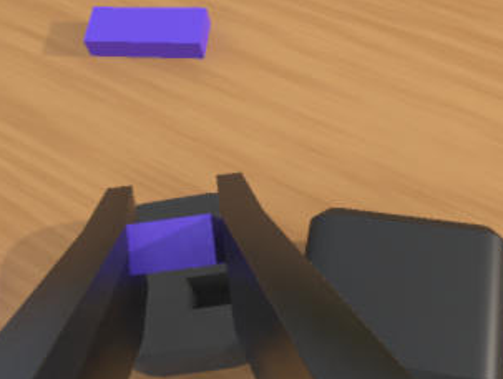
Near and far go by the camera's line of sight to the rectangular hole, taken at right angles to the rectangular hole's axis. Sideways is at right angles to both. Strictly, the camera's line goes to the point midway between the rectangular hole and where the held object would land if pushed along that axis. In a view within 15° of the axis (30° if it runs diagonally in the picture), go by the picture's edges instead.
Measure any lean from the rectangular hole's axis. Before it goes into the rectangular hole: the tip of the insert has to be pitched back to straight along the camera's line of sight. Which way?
Toward the lens
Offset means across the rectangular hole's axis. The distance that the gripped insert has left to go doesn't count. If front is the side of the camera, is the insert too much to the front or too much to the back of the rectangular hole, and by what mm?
Too much to the front, 1.3 mm.
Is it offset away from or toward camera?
Toward
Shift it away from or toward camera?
Away
